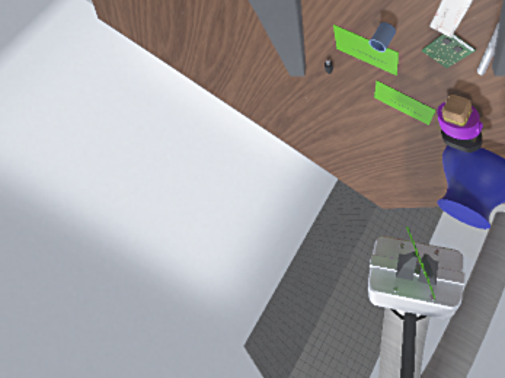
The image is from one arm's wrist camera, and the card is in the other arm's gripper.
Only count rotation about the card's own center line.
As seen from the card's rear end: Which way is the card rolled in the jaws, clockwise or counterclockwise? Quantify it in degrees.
Clockwise, 31 degrees
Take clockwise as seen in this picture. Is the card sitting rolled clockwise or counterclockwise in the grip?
Counterclockwise
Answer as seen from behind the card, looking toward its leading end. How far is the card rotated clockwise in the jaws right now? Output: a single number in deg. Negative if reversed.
31
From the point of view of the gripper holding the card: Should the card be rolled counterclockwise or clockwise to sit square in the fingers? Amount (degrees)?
Counterclockwise, 31 degrees
